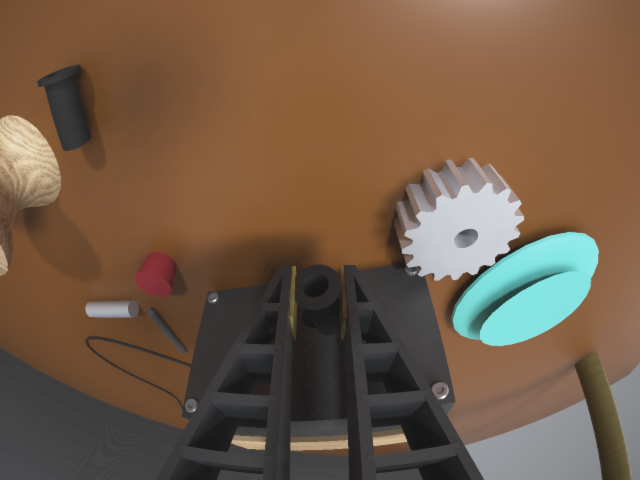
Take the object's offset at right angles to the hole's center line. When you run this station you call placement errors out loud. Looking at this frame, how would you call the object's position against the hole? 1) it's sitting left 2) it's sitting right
2
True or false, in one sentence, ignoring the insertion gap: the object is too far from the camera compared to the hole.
False, it is not too far from the camera.
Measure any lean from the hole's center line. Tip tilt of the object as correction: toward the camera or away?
As correction, the tip should be tilted 4.5° toward the camera.
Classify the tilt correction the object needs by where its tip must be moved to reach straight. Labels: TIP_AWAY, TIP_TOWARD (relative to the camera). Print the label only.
TIP_TOWARD
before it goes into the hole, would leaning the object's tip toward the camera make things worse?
no
